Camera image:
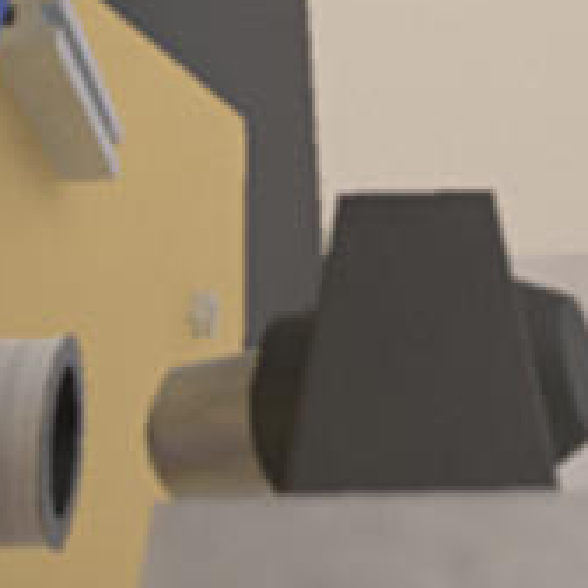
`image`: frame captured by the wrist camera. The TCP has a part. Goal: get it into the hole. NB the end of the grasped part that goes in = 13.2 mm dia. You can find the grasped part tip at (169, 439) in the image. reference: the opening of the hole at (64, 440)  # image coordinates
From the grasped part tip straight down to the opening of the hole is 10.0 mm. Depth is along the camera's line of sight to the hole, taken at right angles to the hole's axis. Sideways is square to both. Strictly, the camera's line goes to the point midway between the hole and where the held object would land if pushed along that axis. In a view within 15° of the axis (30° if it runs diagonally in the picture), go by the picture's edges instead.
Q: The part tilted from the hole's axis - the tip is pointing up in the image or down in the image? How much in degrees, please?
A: 7° down
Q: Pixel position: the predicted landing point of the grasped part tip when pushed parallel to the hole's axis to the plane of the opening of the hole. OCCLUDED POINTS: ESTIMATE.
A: (67, 442)
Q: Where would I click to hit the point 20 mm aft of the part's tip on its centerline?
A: (354, 405)
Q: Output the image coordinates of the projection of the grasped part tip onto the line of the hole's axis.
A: (167, 438)
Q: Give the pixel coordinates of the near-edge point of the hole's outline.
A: (48, 441)
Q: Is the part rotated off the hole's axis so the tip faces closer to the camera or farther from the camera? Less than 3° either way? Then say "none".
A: Farther
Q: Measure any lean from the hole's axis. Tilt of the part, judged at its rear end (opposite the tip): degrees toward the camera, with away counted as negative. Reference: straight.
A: 21°
